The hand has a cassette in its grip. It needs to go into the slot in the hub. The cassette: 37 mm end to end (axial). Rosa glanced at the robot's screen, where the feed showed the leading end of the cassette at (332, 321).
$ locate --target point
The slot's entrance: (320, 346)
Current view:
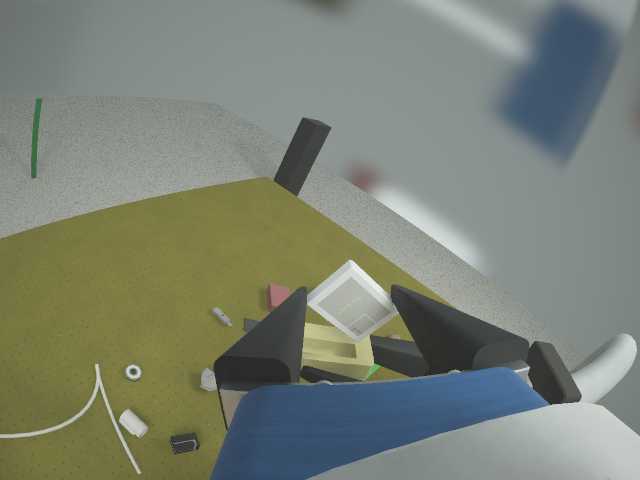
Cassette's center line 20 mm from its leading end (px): (356, 302)
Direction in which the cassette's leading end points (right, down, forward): [-0.71, 0.64, 0.28]
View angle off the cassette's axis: 65°
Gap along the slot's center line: 23 mm
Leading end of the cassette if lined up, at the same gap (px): (328, 321)
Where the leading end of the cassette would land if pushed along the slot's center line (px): (323, 345)

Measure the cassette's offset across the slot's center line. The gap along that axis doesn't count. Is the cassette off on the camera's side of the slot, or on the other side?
the other side

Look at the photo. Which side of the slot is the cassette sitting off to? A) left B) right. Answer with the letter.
B

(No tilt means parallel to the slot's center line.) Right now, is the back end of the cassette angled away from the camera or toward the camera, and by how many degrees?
Away from the camera, 11 degrees
